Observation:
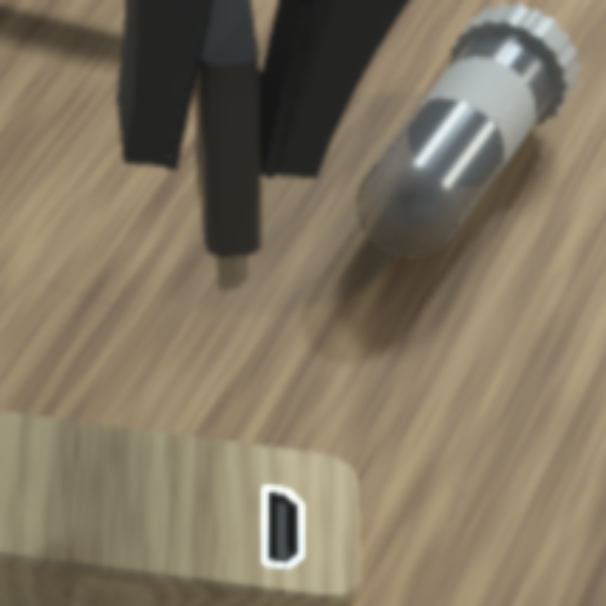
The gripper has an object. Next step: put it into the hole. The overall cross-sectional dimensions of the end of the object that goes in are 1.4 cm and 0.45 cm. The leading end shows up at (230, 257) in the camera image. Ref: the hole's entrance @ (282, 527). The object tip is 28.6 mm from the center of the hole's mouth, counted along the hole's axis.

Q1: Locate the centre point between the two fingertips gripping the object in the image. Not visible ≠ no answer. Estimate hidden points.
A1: (214, 141)
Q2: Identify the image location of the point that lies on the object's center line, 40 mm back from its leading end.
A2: (225, 45)
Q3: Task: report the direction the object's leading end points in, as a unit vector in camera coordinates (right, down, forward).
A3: [0.09, 0.72, 0.68]
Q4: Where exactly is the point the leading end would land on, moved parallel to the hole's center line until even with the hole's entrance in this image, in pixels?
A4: (196, 394)
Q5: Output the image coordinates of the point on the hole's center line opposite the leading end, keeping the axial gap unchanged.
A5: (321, 391)
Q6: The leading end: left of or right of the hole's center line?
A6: left
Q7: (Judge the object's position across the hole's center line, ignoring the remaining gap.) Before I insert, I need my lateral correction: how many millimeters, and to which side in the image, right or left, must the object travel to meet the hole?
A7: 18 mm, right
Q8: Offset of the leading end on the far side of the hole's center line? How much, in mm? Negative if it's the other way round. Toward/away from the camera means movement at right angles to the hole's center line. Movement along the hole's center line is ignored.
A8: 23
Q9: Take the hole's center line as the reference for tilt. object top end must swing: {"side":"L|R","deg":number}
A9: {"side":"R","deg":11}
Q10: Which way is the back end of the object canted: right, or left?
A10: It's canted left.
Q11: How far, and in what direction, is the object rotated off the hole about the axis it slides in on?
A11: 5 degrees counterclockwise
